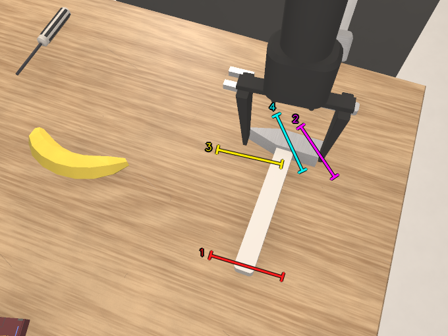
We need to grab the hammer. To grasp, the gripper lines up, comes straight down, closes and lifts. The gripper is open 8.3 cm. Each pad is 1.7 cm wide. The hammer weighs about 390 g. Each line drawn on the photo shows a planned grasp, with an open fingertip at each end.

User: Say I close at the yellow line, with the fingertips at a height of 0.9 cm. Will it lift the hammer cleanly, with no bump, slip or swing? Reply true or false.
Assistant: false
